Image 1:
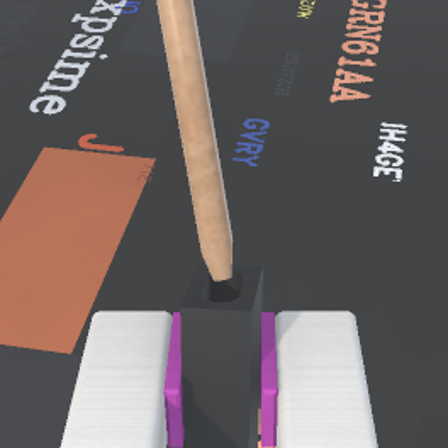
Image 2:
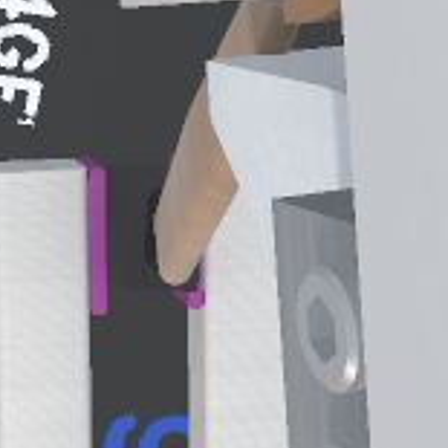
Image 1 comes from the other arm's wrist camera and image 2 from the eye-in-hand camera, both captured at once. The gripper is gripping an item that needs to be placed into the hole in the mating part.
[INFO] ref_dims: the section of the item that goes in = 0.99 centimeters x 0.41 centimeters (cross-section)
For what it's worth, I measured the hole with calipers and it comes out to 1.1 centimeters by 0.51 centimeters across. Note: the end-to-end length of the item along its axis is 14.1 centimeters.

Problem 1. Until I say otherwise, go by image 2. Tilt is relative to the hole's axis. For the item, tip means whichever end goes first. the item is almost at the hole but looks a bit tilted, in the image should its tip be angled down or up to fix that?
its tip should be angled up.
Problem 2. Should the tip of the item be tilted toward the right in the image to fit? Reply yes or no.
no
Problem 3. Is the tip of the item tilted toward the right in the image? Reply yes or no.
yes
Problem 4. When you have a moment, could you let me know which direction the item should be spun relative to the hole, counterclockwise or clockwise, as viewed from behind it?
Clockwise
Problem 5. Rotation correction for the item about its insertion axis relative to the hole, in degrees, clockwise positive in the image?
+7.3
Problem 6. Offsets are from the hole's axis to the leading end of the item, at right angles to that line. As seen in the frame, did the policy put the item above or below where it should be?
Below
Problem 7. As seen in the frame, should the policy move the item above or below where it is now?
Above
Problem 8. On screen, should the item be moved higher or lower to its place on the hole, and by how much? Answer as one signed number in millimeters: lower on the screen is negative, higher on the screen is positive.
+2.5 mm
